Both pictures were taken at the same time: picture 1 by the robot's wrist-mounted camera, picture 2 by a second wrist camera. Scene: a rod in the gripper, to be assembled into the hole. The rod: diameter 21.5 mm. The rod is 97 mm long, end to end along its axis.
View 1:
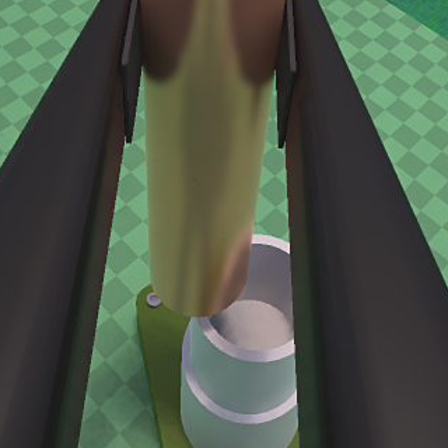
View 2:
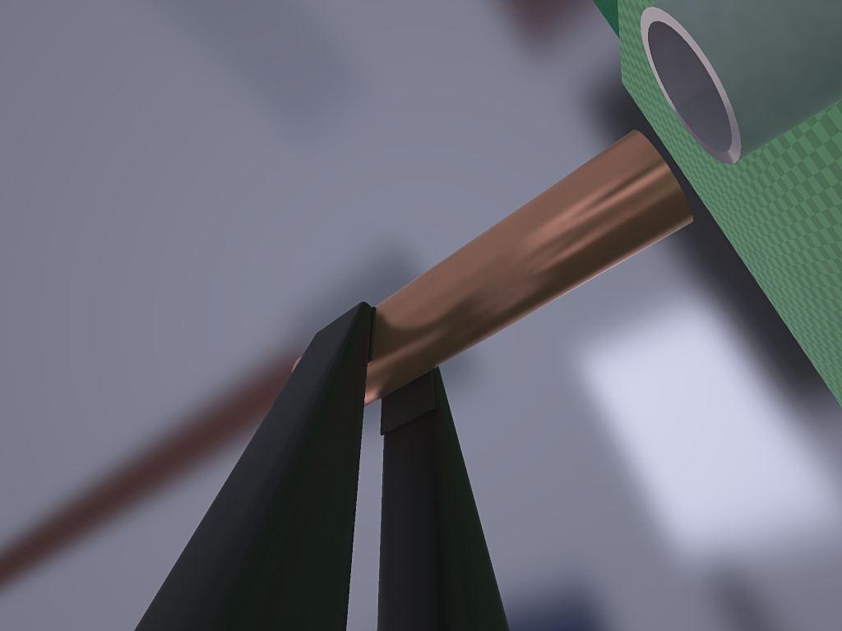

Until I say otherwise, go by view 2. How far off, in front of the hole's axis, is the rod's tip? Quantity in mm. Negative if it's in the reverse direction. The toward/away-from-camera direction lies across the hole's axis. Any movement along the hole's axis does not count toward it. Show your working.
View 2: leading end at (661, 176), hole at (687, 89)
View 1: leading end at (199, 268), hole at (258, 294)
Let g be the gap along the axis, d the offset away from view 2's camera, and s the offset downward in view 2
s ≈ 10.8 mm
In view 2 it looks 10.3 mm out along the axis: 0.97 g + 0.24 d - 0.01 s = 10.3
In view 1 it looks -13.7 mm across the axis (right is positive): -0.67 d - 0.74 s = -13.7
Solving: g = 8.6 mm, d = 8.5 mm
Final answer: -8.5
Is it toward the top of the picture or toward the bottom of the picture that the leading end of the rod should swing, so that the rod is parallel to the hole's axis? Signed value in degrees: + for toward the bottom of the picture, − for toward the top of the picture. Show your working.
Leading end at (661, 176)
50 mm back along its center line: (456, 304)
If it were straight, that would be at (456, 303)
The difference has a component of 0.9 px toward the bottom of the picture
At about 4.12 px/mm, that's 0.9 / 4.12 = 0.2 mm
Its rear end leans asin(0.2 / 50) = 0° that way
Final answer: 0
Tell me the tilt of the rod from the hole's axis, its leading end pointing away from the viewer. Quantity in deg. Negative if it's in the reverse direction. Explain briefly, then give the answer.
Leading end at (661, 176)
50 mm back along its center line: (456, 304)
If it were straight, that would be at (456, 303)
The difference has a component of 0.4 px toward the viewer
At about 1.33 px/mm, that's 0.4 / 1.33 = 0.3 mm
Its rear end leans asin(0.3 / 50) = 0° that way
Final answer: 0
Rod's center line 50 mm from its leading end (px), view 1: (206, 128)
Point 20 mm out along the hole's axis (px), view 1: (265, 248)
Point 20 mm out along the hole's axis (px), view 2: (580, 162)
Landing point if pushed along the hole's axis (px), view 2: (706, 148)
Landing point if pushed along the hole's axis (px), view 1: (198, 287)
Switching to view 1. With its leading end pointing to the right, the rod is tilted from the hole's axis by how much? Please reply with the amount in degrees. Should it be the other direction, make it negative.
0
